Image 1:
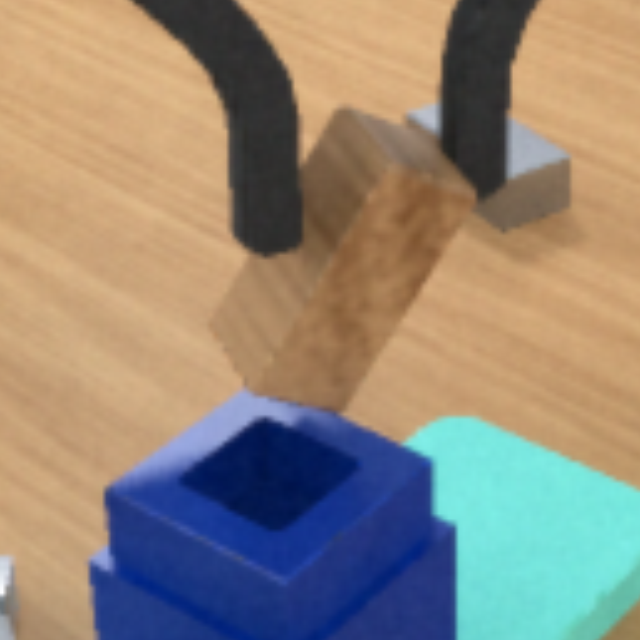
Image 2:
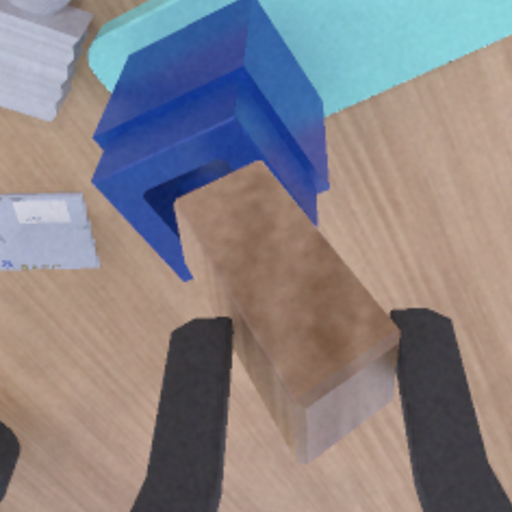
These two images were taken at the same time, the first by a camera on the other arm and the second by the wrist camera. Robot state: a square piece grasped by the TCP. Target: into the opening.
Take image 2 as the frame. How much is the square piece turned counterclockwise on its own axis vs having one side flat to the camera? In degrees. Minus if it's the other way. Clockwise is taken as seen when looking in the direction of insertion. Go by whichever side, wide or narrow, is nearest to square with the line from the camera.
-17
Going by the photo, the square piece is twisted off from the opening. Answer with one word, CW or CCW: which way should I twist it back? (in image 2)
CCW
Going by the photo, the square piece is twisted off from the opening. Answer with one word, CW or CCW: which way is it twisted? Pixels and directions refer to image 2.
CW
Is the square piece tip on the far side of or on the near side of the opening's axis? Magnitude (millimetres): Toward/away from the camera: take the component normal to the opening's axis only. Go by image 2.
Near side, 8.9 mm
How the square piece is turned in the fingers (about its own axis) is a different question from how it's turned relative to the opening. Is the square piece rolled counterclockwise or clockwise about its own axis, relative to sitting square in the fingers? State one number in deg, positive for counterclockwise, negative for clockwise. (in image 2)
-2
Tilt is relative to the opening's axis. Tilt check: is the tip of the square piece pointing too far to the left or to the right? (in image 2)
left
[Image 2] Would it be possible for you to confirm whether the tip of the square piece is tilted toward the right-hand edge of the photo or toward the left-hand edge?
It is tilted toward the left-hand edge.
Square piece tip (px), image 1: (272, 372)
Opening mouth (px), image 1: (270, 471)
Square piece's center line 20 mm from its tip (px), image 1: (351, 244)
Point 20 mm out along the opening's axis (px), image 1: (263, 338)
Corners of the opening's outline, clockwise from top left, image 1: (172, 480), (262, 413), (367, 463), (278, 534)
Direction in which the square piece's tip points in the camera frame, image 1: [-0.50, 0.82, 0.28]
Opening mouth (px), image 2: (206, 207)
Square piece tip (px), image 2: (221, 208)
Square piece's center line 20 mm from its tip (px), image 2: (288, 307)
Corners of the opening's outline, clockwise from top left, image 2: (138, 193), (222, 156), (273, 221), (192, 254)
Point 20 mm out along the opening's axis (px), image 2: (190, 308)
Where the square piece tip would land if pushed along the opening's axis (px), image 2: (226, 171)
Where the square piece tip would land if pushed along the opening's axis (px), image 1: (274, 427)
